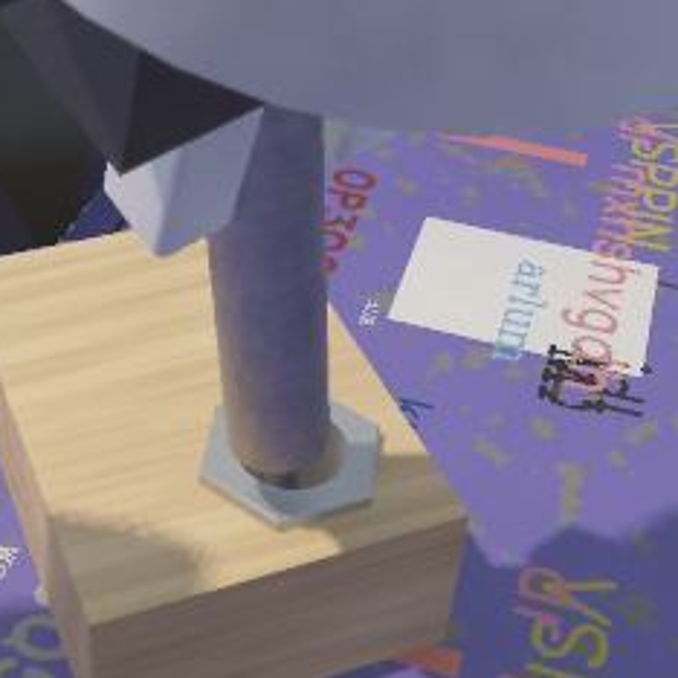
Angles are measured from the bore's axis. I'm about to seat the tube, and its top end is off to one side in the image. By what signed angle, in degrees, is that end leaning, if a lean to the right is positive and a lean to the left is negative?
-5°
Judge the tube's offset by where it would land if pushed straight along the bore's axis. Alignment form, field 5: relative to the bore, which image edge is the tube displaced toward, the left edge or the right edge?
Left edge
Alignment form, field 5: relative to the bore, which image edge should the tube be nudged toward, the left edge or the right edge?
Right edge
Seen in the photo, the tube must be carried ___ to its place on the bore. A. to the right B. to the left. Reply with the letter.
A
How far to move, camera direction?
7.9 mm away from the camera.
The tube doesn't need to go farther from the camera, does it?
Yes, it does.
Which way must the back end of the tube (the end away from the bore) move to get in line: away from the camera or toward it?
Away from the camera
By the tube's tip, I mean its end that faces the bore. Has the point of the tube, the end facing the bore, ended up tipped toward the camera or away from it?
Away from it
